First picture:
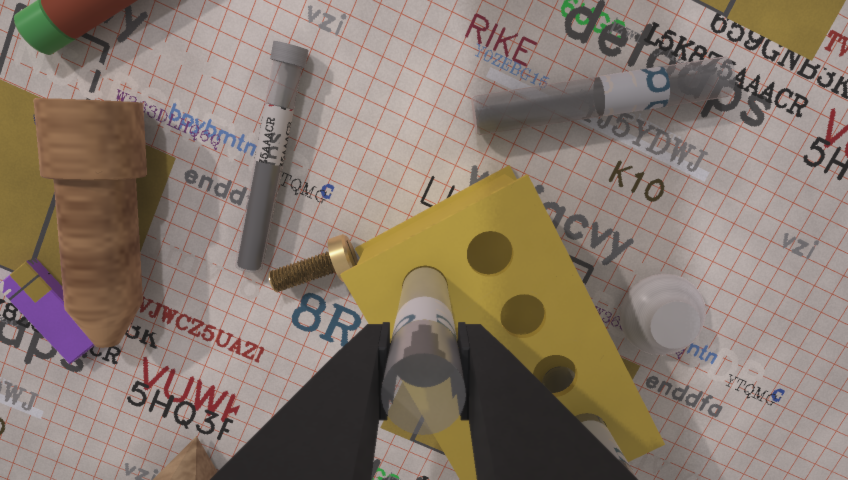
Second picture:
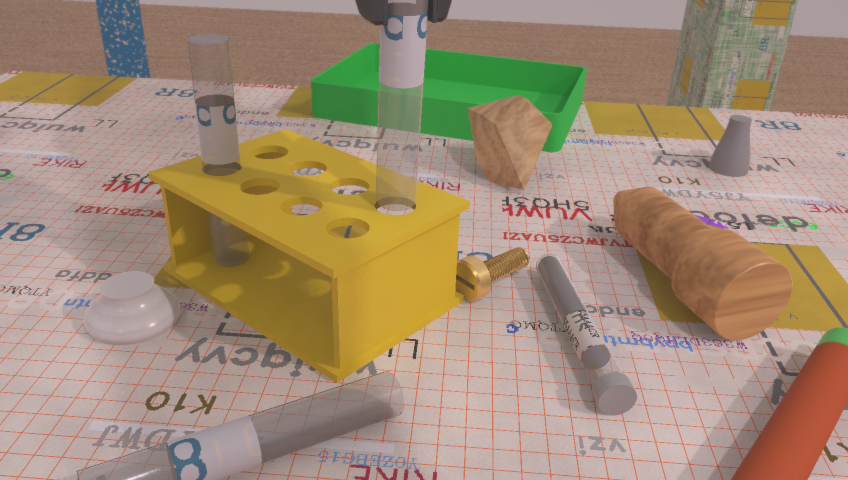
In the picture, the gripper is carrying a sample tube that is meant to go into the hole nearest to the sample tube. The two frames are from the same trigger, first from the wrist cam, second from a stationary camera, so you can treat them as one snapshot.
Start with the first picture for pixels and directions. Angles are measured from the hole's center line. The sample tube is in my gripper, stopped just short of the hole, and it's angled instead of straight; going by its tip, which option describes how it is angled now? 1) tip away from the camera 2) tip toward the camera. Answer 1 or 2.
1

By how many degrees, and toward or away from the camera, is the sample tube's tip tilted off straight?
5 degrees, away from the camera.

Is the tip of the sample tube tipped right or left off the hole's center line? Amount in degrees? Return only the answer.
0°

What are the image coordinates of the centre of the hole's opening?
(425, 288)

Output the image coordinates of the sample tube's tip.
(425, 289)

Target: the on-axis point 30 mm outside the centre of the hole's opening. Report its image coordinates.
(425, 314)

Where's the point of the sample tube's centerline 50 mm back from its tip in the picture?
(424, 325)

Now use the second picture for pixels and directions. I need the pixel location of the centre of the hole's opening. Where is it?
(395, 205)

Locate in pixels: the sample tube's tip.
(395, 201)

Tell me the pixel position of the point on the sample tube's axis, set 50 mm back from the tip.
(401, 79)

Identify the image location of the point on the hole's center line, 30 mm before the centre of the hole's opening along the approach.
(396, 133)

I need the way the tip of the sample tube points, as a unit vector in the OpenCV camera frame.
[-0.06, 0.84, 0.54]

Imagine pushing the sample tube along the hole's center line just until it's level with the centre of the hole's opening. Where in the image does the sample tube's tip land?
(395, 205)

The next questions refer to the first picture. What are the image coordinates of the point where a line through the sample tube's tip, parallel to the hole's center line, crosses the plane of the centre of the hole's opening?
(425, 287)
